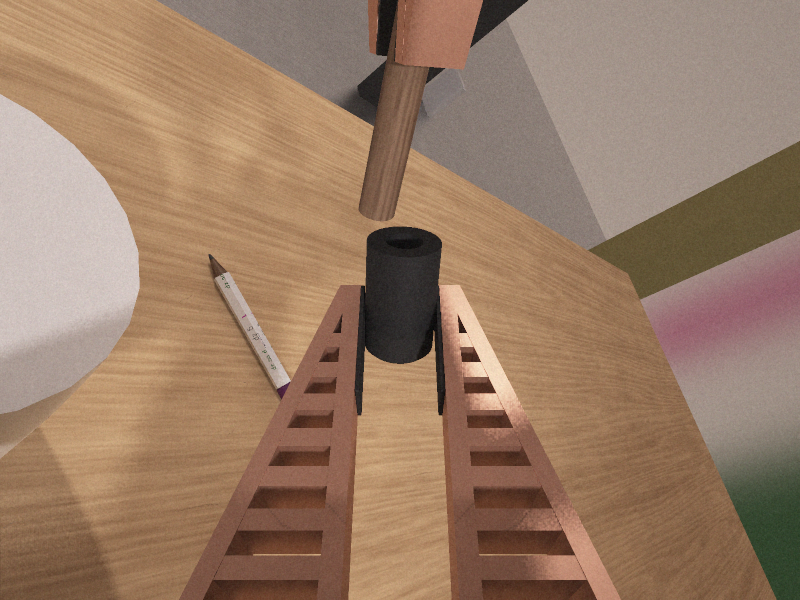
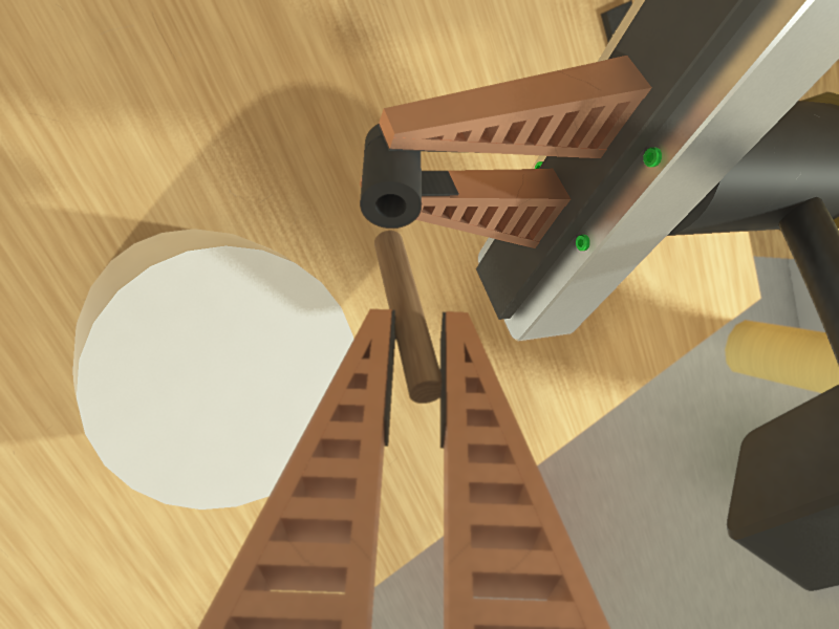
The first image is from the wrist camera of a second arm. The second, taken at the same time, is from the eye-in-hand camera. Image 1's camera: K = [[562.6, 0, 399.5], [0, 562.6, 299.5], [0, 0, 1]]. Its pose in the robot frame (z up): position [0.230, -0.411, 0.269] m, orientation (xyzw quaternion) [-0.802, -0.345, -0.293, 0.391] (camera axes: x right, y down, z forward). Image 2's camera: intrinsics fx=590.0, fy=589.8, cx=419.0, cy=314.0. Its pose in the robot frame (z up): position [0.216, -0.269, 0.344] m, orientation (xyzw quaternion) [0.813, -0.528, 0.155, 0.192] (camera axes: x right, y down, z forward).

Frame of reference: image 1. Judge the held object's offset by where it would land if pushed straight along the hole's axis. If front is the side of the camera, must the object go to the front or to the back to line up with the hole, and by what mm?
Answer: To the back, 1 mm.

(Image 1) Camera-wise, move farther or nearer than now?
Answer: Farther
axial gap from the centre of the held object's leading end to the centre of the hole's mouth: 6 mm
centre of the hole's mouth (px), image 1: (404, 241)
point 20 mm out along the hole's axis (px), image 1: (410, 132)
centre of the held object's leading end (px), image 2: (388, 241)
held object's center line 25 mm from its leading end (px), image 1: (406, 70)

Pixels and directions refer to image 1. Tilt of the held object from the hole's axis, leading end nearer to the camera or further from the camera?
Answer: further

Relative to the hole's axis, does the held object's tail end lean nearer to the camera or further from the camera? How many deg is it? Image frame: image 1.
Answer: nearer, 8 deg
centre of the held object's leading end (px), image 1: (376, 211)
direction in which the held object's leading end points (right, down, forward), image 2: [-0.19, -0.70, 0.69]
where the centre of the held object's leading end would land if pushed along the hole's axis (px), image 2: (389, 223)
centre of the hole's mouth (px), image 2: (390, 206)

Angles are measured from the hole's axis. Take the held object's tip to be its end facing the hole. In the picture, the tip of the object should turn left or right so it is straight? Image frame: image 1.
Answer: right

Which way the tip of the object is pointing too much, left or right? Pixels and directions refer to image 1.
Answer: It points too much to the left.
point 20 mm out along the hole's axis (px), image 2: (388, 270)
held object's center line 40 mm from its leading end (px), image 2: (423, 376)
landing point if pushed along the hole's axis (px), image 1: (375, 242)

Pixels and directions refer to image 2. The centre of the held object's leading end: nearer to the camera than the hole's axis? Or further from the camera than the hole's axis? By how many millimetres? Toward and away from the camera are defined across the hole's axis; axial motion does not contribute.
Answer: further, 5 mm
